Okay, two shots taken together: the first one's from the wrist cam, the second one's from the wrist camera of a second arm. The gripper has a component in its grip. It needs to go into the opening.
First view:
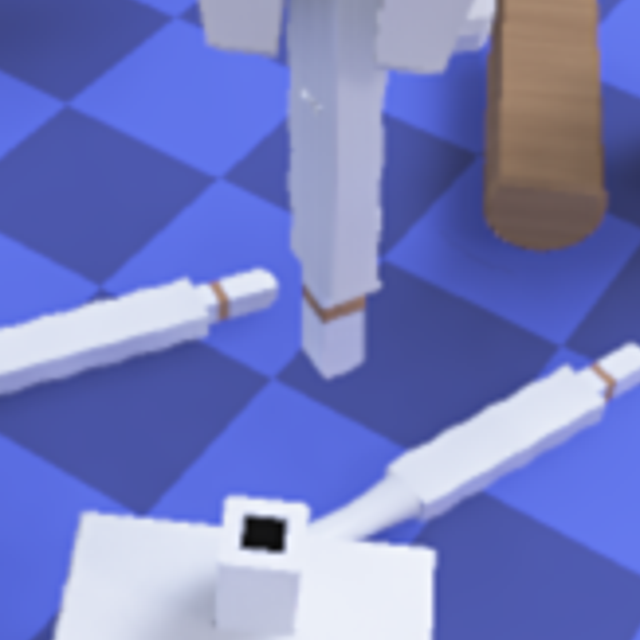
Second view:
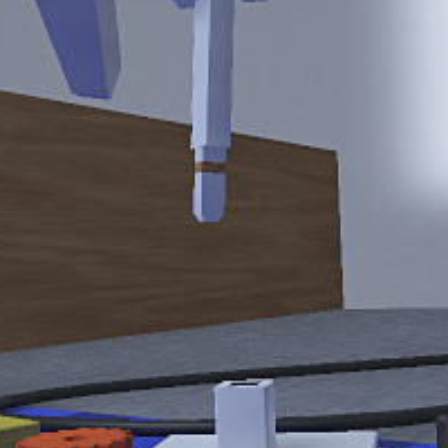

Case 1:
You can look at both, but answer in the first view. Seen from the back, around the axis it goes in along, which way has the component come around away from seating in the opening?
Counterclockwise
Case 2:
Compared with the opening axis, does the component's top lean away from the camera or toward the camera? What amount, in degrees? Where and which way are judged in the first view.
Away, 1.3 deg
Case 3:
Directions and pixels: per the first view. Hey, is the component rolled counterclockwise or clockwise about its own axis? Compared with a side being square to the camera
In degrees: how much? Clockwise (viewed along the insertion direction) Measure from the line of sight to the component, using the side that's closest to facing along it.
Can't tell exactly from this view: somewhere between 21.0 deg counterclockwise and 51.0 deg counterclockwise. I'd look again from closer, or from another side.
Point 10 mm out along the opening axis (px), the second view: (242, 329)
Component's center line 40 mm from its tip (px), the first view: (335, 30)
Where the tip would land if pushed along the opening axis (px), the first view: (310, 540)
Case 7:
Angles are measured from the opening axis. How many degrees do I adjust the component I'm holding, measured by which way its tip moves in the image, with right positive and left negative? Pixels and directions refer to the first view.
-4.4°
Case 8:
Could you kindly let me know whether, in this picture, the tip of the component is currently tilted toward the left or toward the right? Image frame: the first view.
The tip is tilted toward the right.
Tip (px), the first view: (332, 364)
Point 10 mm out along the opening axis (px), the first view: (268, 479)
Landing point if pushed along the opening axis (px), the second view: (216, 384)
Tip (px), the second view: (208, 221)
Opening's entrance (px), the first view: (264, 533)
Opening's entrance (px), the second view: (244, 383)
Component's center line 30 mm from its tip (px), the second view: (212, 55)
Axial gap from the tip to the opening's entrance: 30.0 mm
